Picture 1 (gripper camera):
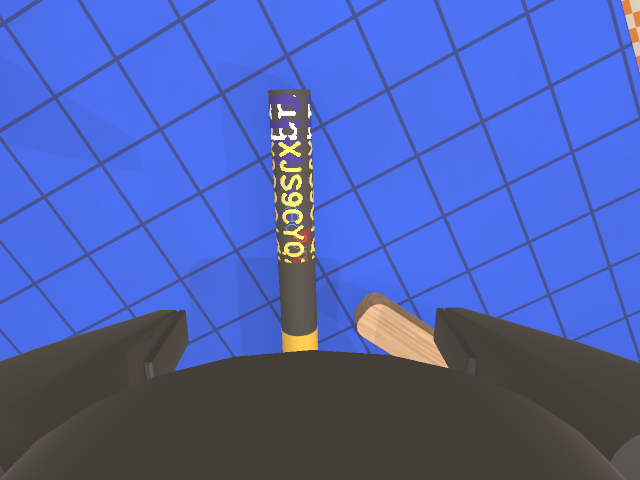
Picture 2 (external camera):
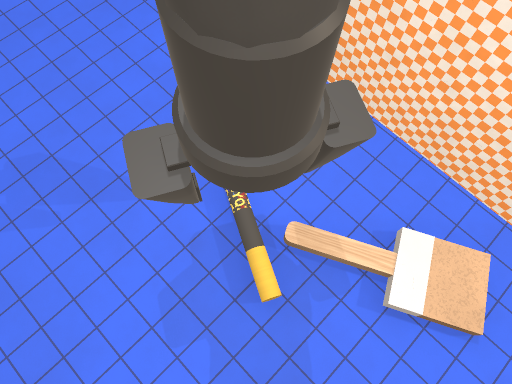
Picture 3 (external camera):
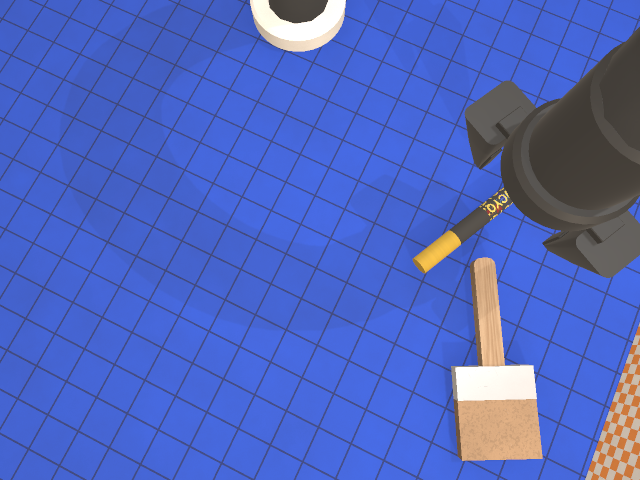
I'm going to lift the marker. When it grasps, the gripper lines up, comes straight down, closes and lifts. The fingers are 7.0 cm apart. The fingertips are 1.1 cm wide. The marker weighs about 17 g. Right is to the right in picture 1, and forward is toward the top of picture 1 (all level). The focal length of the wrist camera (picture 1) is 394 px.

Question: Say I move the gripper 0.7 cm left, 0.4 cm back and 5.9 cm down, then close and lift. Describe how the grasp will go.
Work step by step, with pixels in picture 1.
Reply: Open fingertips: (212, 265) and (375, 263)
Their height above the table: 0.8 cm
Way in: clear.
The fingers overlap it by 0.8 cm from their tips.
Width at the pads: 1.5 cm
Once gripped, the pads press on it about 5° from head-on.
Weight: about 17 g
Center of mass: (296, 265), 0.1 cm horizontally from the middle of where it's gripped
The pads can hold that.
Answer: It's held firmly, and lifts cleanly.
